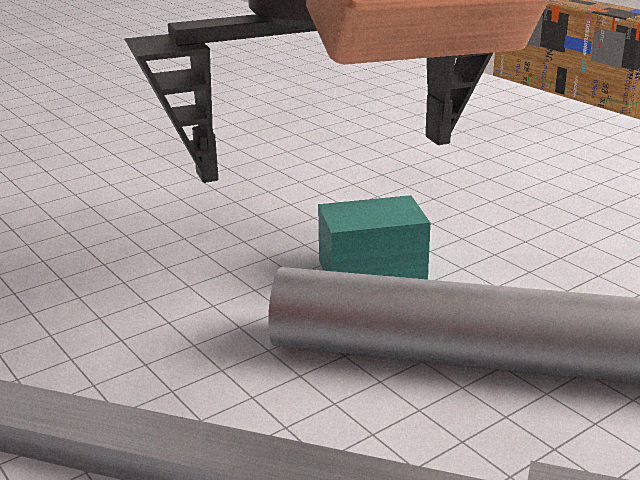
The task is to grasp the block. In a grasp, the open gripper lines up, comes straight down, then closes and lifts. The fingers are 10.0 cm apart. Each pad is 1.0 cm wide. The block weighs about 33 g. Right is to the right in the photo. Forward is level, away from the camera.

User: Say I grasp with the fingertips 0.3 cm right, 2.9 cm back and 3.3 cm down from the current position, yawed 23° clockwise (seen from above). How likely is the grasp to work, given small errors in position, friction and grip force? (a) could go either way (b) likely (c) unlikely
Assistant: c
